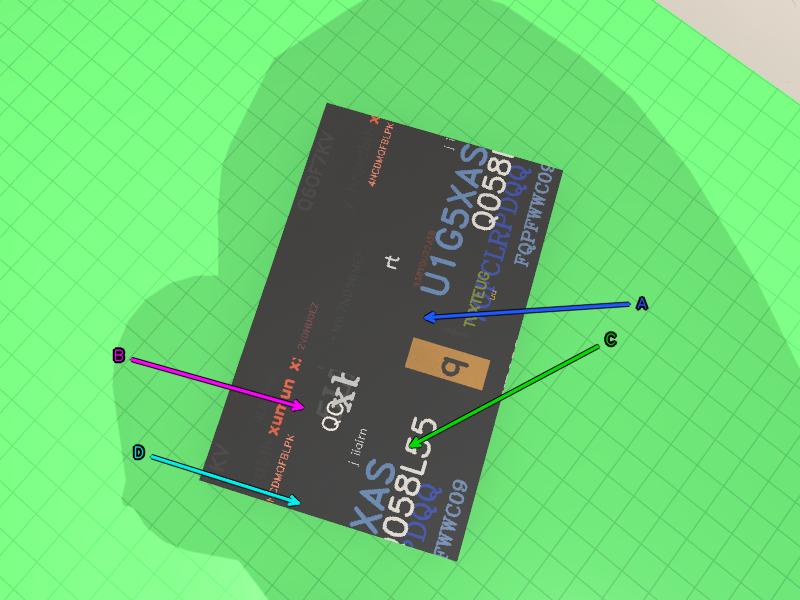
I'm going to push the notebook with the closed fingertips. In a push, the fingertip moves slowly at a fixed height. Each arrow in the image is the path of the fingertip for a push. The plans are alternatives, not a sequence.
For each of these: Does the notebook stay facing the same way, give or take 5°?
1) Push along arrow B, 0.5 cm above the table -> No
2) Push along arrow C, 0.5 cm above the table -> No
